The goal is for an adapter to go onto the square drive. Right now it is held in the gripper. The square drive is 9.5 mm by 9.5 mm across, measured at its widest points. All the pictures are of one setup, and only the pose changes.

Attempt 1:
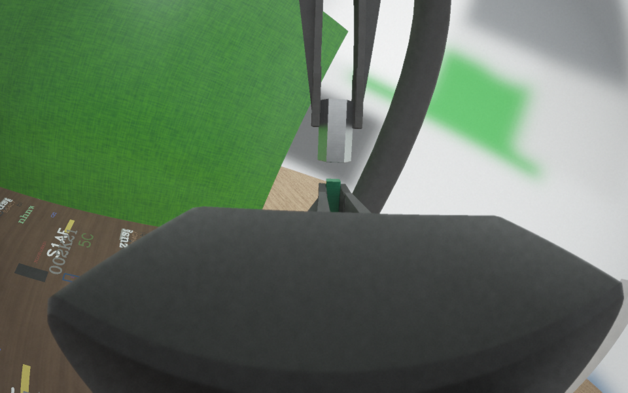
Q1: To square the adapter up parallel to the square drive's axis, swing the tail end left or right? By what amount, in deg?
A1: 0.0°
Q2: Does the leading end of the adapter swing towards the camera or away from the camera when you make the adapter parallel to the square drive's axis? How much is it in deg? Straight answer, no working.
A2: 0.0°
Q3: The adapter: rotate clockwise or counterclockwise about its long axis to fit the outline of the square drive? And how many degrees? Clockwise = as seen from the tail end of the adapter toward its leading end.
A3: 0.0°
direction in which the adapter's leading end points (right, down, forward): [-0.04, 0.96, 0.27]

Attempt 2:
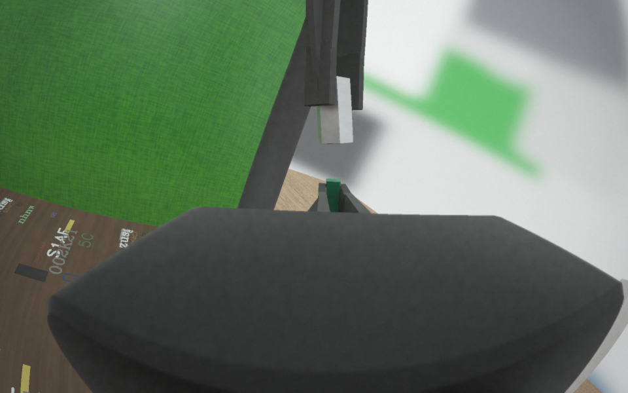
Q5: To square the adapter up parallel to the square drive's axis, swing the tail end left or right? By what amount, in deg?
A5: right, 5.1°
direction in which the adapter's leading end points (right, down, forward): [0.05, 0.96, 0.27]

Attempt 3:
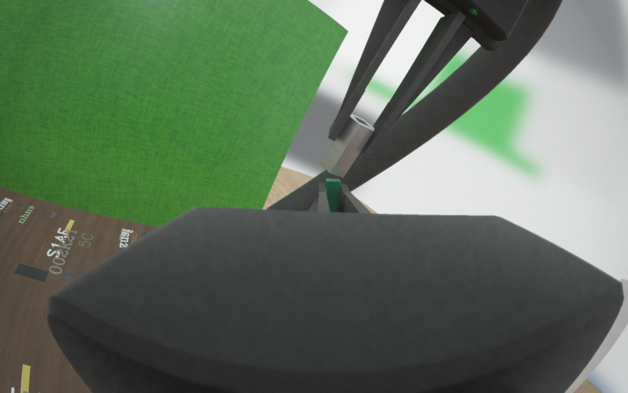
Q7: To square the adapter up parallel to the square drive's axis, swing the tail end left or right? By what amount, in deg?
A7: left, 26.5°
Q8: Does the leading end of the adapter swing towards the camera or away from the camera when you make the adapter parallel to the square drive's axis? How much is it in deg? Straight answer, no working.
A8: towards, 17.4°
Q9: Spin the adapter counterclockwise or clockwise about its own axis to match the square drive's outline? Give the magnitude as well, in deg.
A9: clockwise, 18.9°
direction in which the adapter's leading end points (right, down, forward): [-0.46, 0.73, 0.52]

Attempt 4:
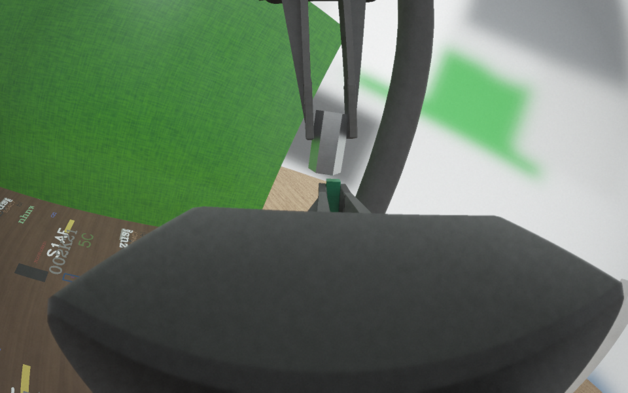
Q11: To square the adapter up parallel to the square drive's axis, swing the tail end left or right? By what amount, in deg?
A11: left, 6.0°
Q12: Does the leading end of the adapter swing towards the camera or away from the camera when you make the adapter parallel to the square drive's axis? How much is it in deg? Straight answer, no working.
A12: towards, 4.6°
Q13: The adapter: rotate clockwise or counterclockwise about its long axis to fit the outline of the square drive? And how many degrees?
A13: counterclockwise, 1.4°
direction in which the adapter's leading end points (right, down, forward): [-0.14, 0.93, 0.35]
